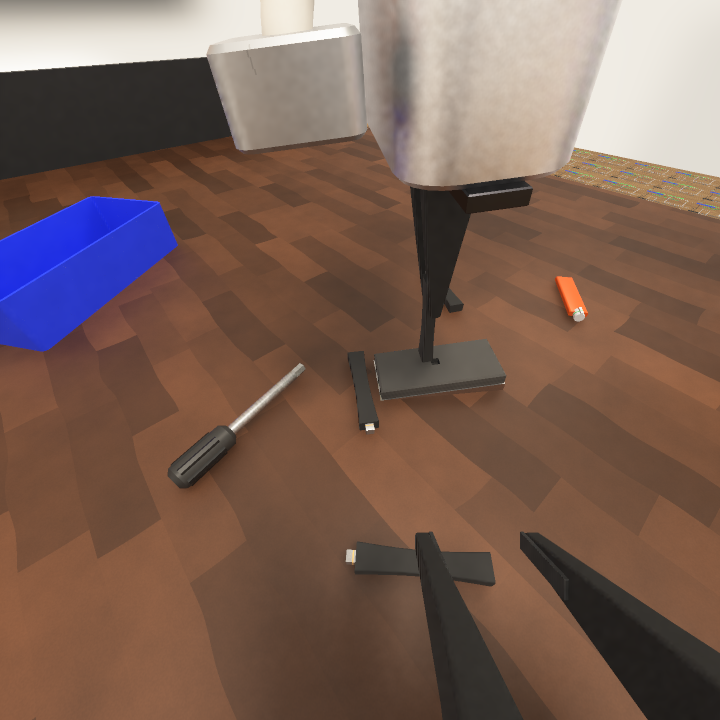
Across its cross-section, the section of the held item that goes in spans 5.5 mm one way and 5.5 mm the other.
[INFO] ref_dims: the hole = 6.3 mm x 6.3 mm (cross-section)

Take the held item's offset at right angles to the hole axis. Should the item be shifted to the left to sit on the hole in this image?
No
